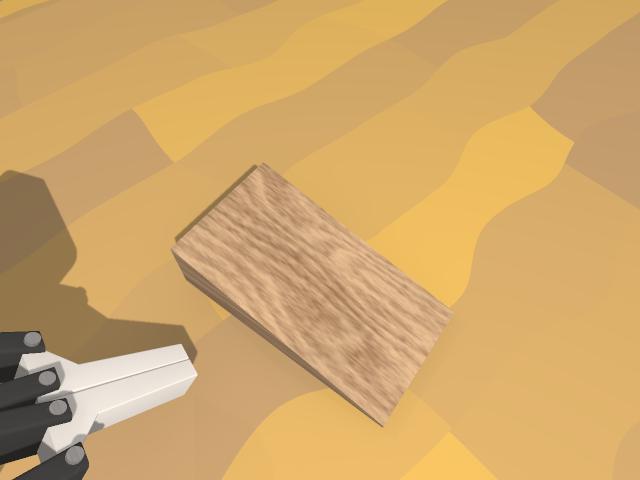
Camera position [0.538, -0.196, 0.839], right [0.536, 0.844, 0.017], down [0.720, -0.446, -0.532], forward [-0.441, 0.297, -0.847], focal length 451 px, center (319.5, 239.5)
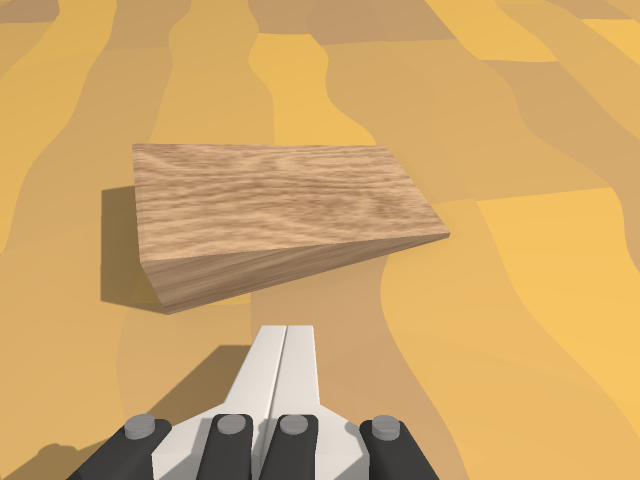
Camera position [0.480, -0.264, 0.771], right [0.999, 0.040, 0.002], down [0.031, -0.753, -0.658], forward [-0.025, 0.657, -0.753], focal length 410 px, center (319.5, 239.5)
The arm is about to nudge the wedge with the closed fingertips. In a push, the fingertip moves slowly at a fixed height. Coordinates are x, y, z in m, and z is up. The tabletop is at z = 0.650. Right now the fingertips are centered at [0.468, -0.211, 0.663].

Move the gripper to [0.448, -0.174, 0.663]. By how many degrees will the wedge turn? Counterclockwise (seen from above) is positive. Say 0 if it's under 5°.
-12

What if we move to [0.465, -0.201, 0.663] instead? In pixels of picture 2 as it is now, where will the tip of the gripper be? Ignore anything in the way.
[279, 318]

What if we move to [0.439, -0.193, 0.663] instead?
[198, 291]
